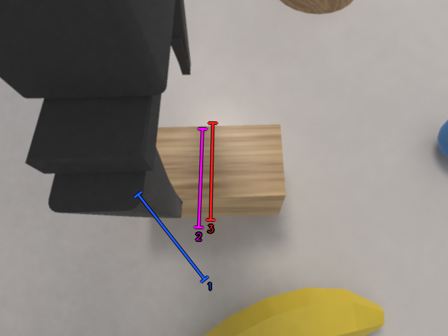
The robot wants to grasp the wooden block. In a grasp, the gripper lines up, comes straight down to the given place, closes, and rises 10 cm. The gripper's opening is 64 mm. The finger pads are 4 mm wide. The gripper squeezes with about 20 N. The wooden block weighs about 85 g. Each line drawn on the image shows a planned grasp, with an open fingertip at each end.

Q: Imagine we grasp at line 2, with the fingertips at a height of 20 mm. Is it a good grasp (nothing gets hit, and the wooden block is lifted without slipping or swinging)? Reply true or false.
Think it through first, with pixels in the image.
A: Open fingertips: [202, 128] and [198, 227]
Way in: clear.
The fingers overlap it by 20 mm from their tips.
Width at the pads: 42 mm
Once gripped, the pads press on it head-on.
Weight: about 85 g
Center of mass: [211, 174], 7 mm horizontally from the middle of where it's gripped
The pads can hold that.
Answer: true
